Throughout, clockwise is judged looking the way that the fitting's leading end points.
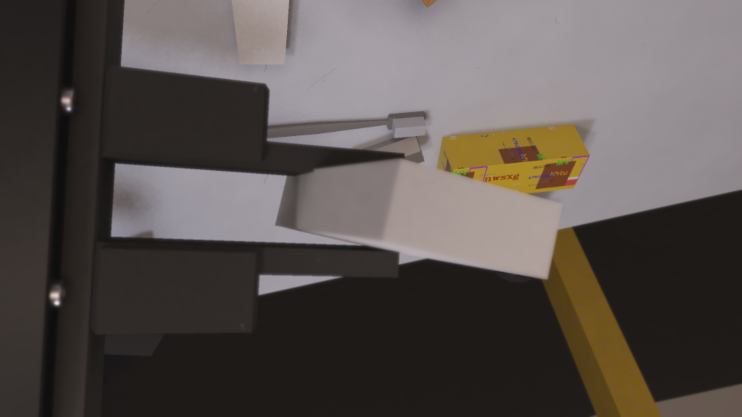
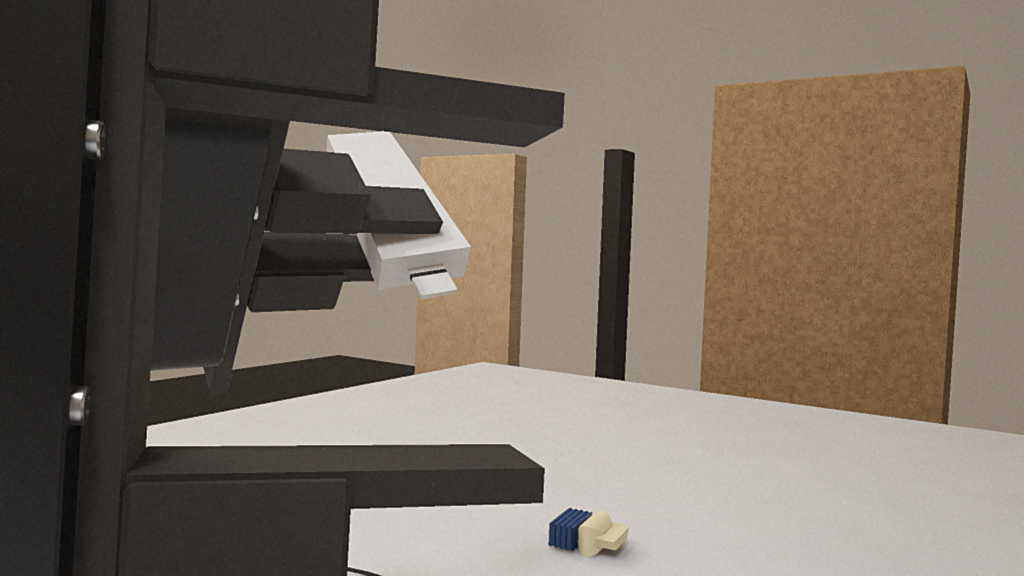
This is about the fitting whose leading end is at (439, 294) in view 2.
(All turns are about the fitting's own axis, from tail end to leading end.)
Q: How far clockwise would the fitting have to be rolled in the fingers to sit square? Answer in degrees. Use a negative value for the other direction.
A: -10
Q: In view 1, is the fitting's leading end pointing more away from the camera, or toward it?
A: Away
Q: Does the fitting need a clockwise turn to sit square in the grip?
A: No
